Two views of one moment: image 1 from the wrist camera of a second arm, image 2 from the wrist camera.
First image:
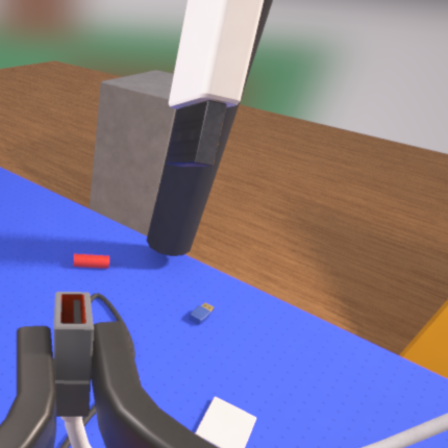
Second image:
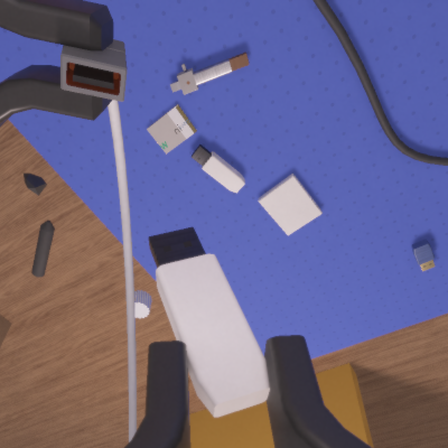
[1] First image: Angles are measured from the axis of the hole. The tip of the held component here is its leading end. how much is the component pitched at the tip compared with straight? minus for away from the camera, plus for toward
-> +14°
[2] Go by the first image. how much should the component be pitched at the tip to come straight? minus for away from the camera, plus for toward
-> -14°
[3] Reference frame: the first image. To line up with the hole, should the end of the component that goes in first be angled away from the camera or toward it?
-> away
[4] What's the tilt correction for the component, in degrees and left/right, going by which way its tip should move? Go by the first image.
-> 5° right
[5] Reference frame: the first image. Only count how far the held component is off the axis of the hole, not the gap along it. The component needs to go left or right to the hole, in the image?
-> Left
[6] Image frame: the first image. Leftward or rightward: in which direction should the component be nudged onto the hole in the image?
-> Leftward
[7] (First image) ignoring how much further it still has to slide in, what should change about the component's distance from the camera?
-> make it closer
